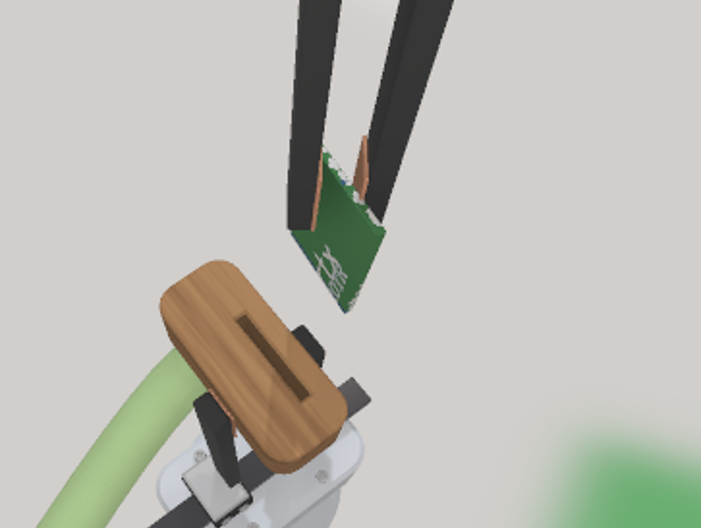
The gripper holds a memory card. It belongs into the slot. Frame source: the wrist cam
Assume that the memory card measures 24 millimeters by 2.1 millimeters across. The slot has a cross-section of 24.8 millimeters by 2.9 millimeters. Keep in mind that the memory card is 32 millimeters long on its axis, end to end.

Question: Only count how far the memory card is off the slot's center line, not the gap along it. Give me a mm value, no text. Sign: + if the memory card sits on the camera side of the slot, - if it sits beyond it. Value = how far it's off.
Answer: -20.8

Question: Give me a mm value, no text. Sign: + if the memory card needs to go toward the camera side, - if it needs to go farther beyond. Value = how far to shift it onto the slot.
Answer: 20.8

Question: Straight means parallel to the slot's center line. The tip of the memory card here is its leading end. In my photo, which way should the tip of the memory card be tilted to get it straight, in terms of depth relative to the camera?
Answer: Away from the camera

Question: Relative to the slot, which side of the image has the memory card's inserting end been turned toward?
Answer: Left

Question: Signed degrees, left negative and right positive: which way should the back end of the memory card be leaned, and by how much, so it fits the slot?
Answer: -4°

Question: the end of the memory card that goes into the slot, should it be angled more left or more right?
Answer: right

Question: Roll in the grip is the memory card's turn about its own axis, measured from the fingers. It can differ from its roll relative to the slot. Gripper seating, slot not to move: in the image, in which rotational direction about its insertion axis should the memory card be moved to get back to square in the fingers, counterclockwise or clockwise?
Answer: Clockwise

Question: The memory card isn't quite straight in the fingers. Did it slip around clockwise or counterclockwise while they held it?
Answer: It slipped around counterclockwise, 31 degrees.

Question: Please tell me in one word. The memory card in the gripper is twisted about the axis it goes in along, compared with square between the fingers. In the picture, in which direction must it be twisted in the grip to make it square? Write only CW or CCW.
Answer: CW

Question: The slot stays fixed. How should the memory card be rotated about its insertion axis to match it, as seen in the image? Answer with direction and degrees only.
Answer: counterclockwise 7 degrees

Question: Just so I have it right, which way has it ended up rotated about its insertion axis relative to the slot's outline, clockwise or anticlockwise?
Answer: Clockwise

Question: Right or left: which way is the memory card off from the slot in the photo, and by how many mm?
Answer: Right, 8.7 mm

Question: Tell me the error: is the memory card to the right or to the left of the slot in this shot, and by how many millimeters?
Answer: To the right, 8.7 millimeters
